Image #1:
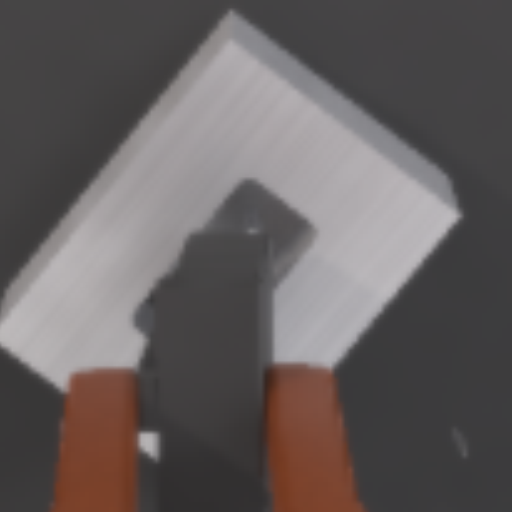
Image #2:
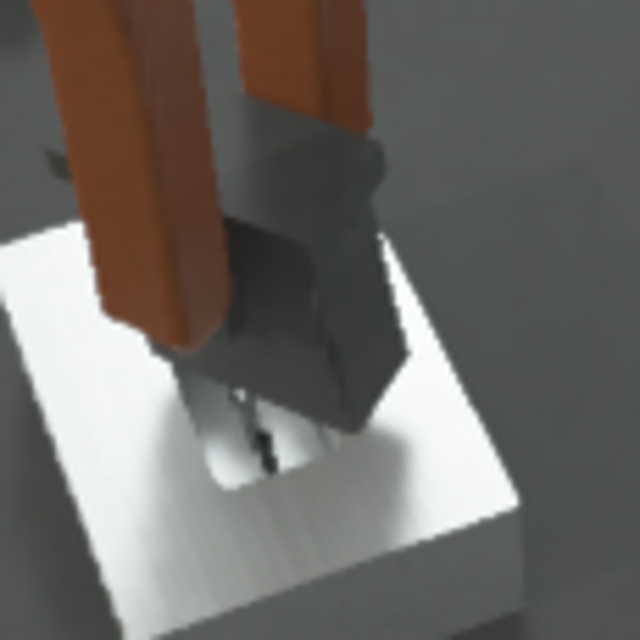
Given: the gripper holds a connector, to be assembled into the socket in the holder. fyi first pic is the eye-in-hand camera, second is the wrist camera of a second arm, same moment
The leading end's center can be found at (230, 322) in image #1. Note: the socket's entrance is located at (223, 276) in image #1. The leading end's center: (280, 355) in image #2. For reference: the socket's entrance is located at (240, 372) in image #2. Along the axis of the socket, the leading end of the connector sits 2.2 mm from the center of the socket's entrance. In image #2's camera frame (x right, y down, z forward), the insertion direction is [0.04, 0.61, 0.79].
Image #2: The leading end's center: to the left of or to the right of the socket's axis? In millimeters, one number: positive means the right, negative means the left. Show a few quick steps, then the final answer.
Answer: Leading end at (280, 355), socket at (240, 372)
Gap along the axis ≈ 2.2 mm
Pushed straight in, it lands at (285, 383)
Its miss has a component of 41.8 px to the right
Scale that way ≈ 20.65 px/mm
Offset = 41.8 / 20.65 = 2.0 mm
Answer: 2.0
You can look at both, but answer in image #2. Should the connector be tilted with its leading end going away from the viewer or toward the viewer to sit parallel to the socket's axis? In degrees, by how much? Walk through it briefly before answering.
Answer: Leading end at (280, 355)
10 mm back along its center line: (236, 224)
If it were straight, that would be at (255, 217)
The difference has a component of 3.4 px toward the viewer
At about 16.83 px/mm, that's 3.4 / 16.83 = 0.2 mm
Its rear end leans asin(0.2 / 10) = 1° that way, so its leading end points away from the viewer
Answer: toward, 1°
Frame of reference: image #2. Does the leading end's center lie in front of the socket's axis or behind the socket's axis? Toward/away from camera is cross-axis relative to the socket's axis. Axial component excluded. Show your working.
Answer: Image #2: leading end at (280, 355), socket at (240, 372)
Image #1: leading end at (230, 322), socket at (223, 276)
Let g be the gap along the axis, d the offset away from image #2's camera, and s the offset to the right in image #2
s ≈ 2.0 mm
In image #2 it looks 0.4 mm out along the axis: 0.62 g + 0.78 d - 0.01 s = 0.4
In image #1 it looks 2.9 mm out along the axis: 0.33 g - 0.65 d + 0.69 s = 2.9
Solving: g = 2.2 mm, d = -1.2 mm
Answer: in front
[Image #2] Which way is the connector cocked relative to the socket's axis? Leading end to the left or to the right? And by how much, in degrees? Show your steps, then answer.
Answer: Leading end at (280, 355)
10 mm back along its center line: (236, 224)
If it were straight, that would be at (255, 217)
The difference has a component of 20.1 px to the left
At about 22.67 px/mm, that's 20.1 / 22.67 = 0.9 mm
Its rear end leans asin(0.9 / 10) = 5° that way, so its leading end points to the right
Answer: right, 5°
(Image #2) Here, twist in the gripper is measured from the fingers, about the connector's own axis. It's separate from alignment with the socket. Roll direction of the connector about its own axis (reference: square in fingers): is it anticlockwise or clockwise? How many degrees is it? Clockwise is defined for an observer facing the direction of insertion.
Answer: 0°
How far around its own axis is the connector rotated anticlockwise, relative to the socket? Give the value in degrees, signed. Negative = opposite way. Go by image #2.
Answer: 39
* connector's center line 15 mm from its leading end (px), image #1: (209, 401)
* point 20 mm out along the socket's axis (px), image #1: (220, 396)
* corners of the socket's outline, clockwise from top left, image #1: (246, 173), (323, 231), (201, 378), (125, 322)
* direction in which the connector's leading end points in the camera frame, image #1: [0.08, -0.14, 0.99]
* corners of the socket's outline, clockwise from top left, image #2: (141, 299), (259, 260), (346, 448), (220, 492)
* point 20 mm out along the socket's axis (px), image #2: (181, 81)
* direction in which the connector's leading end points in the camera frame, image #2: [0.12, 0.57, 0.81]
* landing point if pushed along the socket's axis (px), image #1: (230, 310)
